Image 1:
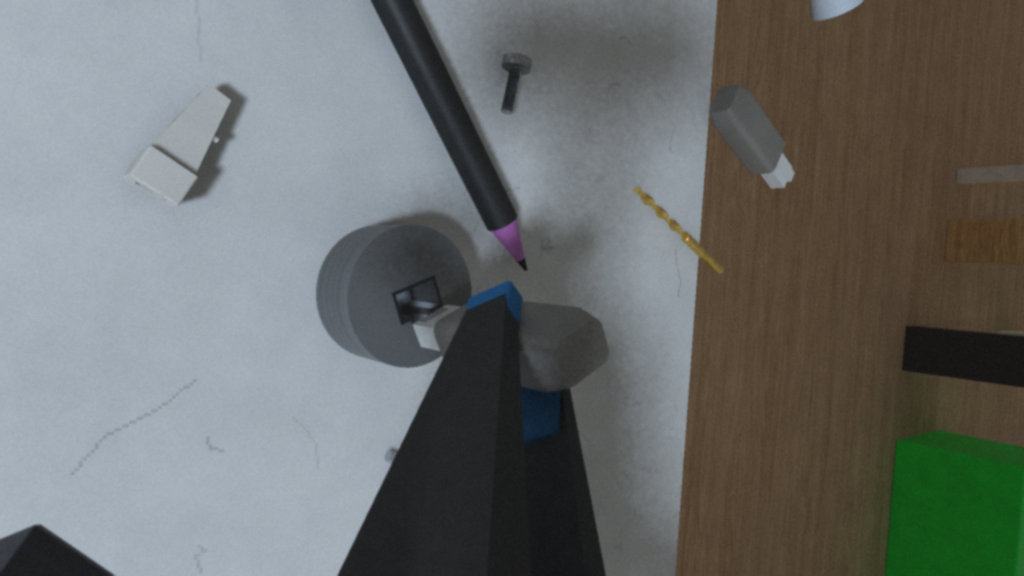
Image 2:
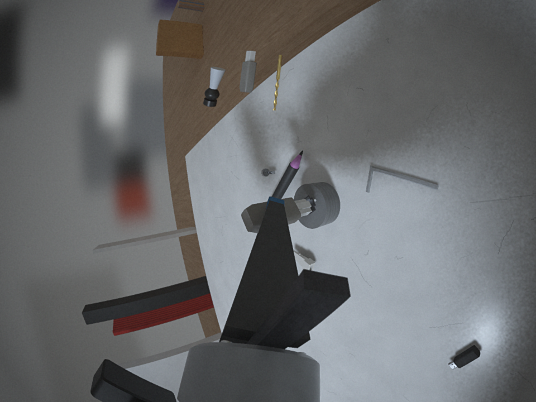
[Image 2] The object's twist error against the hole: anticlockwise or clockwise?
The twist error is anticlockwise.

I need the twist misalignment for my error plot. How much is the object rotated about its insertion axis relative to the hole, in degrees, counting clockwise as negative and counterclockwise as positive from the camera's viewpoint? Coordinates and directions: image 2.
4.9°

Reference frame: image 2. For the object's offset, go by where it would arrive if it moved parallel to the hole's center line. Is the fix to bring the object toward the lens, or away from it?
Away from the lens, 6 mm.

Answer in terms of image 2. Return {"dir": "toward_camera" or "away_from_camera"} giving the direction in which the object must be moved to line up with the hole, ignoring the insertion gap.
{"dir": "away_from_camera"}

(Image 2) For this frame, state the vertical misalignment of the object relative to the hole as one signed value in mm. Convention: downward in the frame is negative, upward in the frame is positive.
-1 mm

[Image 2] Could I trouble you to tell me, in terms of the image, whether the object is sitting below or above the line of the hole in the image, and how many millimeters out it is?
Below, 1 mm

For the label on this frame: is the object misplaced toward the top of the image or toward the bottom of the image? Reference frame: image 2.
Bottom
